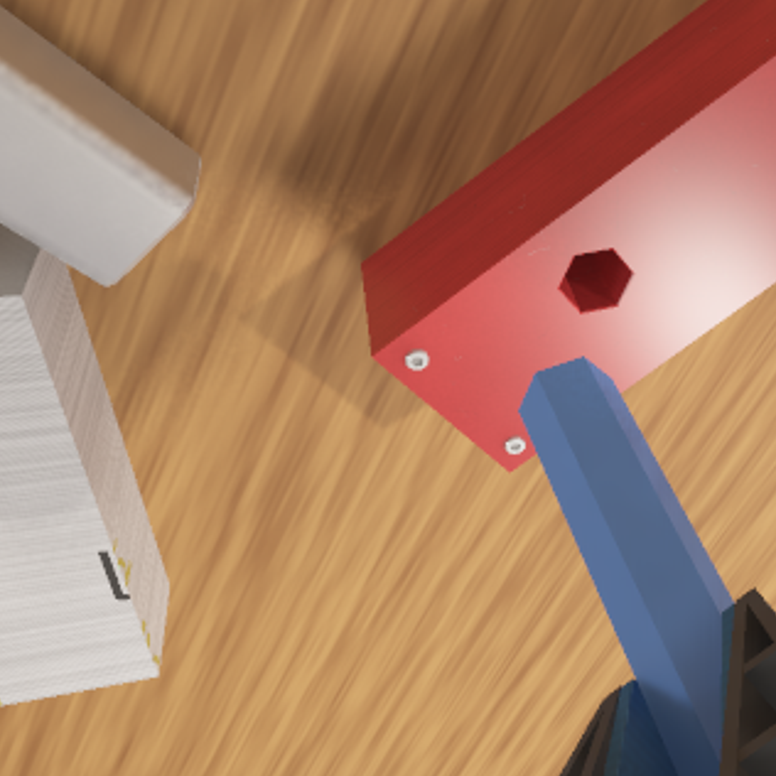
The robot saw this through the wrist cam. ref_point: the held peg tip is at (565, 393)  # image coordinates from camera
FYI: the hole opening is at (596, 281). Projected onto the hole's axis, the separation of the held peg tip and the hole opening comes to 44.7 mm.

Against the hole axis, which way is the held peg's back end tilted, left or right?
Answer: right

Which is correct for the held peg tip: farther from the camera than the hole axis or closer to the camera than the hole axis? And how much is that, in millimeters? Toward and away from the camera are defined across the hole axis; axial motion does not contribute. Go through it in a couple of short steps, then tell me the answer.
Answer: Tip at (565, 393), hole at (596, 281)
Gap along the axis ≈ 44.7 mm
Pushed straight in, it lands at (510, 242)
Its miss has a component of 68.7 px closer to the camera
Scale that way ≈ 4.88 px/mm
Offset = 68.7 / 4.88 = 14.1 mm
=> 14.1 mm closer

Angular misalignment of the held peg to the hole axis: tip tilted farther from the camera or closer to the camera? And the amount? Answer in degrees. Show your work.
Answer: Tip at (565, 393)
30 mm back along its center line: (646, 558)
If it were straight, that would be at (620, 544)
The difference has a component of 26.9 px farther from the camera
At about 5.72 px/mm, that's 26.9 / 5.72 = 4.7 mm
Its back end leans asin(4.7 / 30) = 9° that way, so its tip points closer to the camera
=> 9° closer

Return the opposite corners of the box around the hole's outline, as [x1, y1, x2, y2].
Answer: [561, 250, 631, 311]
